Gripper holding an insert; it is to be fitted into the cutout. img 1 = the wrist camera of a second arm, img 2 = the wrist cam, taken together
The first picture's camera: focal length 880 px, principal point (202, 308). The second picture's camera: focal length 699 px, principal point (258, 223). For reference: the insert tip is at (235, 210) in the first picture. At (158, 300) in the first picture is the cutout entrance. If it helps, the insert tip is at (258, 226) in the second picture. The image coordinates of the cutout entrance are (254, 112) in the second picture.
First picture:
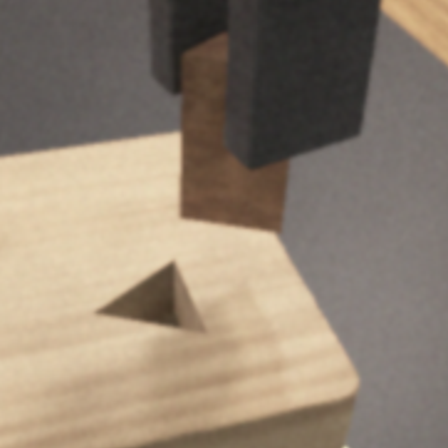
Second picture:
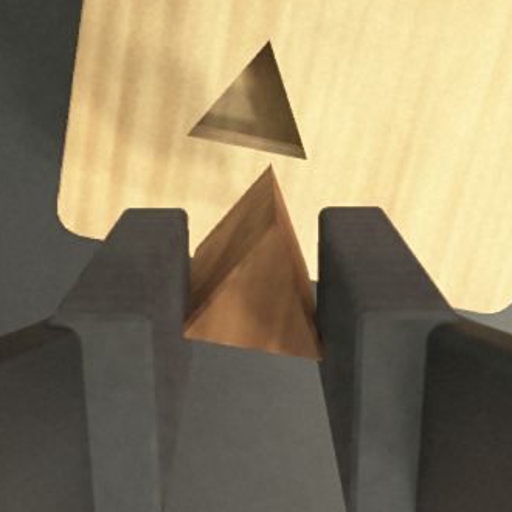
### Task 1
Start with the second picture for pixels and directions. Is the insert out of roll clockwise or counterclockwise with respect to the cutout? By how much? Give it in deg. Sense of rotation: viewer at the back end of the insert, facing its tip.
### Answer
Counterclockwise, 1°
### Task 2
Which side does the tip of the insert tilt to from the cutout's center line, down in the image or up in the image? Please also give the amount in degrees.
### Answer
0°
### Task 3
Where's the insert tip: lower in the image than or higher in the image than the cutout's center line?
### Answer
Lower
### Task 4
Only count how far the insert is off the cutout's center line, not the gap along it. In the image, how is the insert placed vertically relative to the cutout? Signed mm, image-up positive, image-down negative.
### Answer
-15 mm
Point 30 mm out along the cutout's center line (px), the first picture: (158, 152)
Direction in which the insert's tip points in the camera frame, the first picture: [-0.03, 0.73, 0.68]
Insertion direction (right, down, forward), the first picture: [-0.03, 0.73, 0.68]
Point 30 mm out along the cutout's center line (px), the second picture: (254, 147)
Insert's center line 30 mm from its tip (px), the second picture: (259, 309)
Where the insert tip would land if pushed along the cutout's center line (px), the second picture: (257, 202)
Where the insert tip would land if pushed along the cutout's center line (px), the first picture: (230, 273)
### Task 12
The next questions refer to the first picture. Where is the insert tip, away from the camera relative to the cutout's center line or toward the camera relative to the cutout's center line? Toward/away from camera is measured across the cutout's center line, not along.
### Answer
Away
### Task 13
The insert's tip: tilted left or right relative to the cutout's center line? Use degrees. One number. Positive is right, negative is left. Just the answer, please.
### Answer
0
